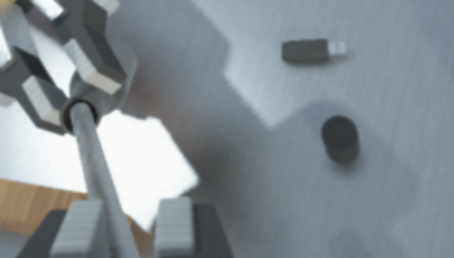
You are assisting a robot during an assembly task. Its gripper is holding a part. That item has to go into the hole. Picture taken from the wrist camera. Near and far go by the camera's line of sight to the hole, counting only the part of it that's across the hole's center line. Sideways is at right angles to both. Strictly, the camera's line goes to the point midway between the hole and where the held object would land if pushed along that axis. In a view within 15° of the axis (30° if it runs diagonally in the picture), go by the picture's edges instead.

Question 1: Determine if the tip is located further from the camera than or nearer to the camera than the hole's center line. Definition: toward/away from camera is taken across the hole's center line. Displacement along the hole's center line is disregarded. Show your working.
Tip at (80, 112), hole at (80, 117)
Gap along the axis ≈ 11.7 mm
Pushed straight in, it lands at (85, 104)
Its miss has a component of 13.5 px nearer to the camera
Scale that way ≈ 2.87 px/mm
Offset = 13.5 / 2.87 = 4.7 mm
Final answer: Nearer
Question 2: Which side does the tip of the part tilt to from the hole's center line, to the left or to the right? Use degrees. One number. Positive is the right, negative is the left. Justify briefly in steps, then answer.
Tip at (80, 112)
50 mm back along its center line: (94, 165)
If it were straight, that would be at (49, 163)
The difference has a component of 39.8 px to the right
At about 3.96 px/mm, that's 39.8 / 3.96 = 10.1 mm
Its tail end leans asin(10.1 / 50) = 12° that way, so its tip points to the left
Final answer: -12
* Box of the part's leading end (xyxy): [70, 103, 90, 122]
